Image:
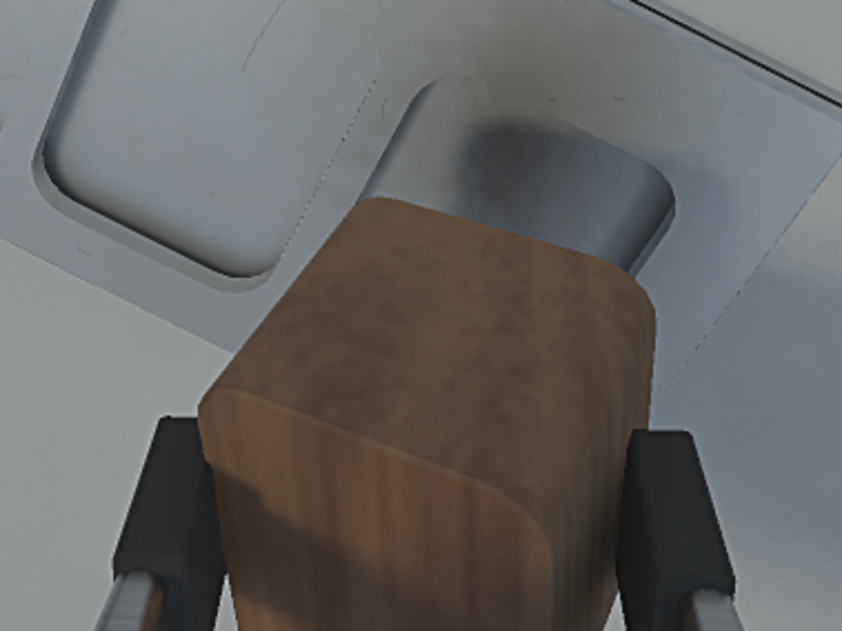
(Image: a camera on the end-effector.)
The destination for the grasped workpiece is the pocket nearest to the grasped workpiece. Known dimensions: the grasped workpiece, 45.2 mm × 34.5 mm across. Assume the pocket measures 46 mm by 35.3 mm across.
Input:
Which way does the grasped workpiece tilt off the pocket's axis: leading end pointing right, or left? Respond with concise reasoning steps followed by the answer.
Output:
Leading end at [495, 381]
20 mm back along its center line: [416, 524]
If it were straight, that would be at [477, 516]
The difference has a component of 59.4 px left
At about 10.43 px/mm, that's 59.4 / 10.43 = 5.7 mm
Its back end leans asin(5.7 / 20) = 17° that way, so its leading end points right
So: Right
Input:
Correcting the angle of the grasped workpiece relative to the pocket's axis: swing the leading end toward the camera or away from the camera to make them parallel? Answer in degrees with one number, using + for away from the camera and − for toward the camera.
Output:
11
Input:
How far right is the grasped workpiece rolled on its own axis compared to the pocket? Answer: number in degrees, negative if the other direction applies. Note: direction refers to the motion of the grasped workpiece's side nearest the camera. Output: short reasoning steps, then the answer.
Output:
Across its leading end, its midline runs from [360, 335] to [645, 432]
Matched to the pocket, that would run from [368, 293] to [626, 473]
So it's rolled about 25° left
So: -25
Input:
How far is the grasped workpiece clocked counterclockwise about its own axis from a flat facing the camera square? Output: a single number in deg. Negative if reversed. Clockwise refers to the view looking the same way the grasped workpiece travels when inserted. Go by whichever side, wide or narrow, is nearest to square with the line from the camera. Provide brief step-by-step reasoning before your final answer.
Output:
Across its leading end, its midline runs from [360, 335] to [645, 432]
Square to the camera, that would run from [364, 301] to [633, 465]
So it's rolled about 20° counterclockwise
So: 20
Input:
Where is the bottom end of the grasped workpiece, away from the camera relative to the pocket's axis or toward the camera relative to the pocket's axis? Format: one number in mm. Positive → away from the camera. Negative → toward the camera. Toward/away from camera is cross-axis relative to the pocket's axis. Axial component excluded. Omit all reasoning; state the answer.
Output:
-1.0
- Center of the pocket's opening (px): [481, 261]
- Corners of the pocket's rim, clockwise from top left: [436, 55], [698, 187], [520, 442], [287, 326]
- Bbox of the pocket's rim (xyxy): [287, 55, 698, 442]
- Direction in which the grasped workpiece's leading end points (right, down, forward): [0.46, -0.49, 0.74]
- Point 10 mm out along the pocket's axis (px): [472, 307]
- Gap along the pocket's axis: 24.1 mm
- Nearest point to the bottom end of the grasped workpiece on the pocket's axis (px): [459, 382]
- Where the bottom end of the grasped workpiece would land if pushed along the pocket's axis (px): [512, 259]
